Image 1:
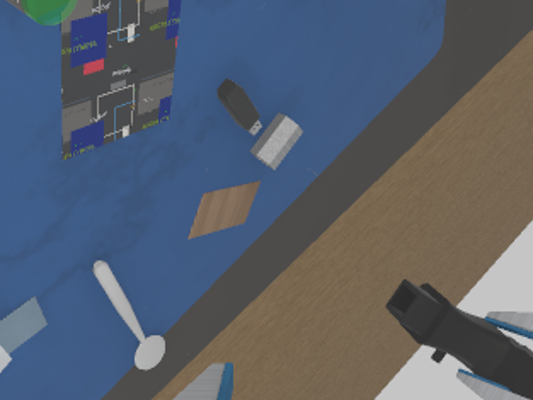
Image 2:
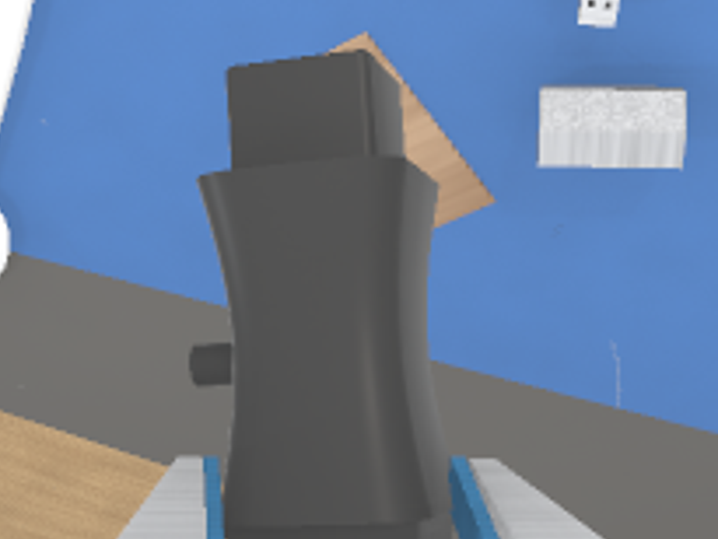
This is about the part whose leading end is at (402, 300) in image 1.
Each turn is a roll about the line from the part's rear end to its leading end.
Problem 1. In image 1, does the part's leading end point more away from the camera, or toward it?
toward
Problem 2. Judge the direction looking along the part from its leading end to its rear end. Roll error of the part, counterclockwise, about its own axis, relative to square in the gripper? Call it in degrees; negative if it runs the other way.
-18
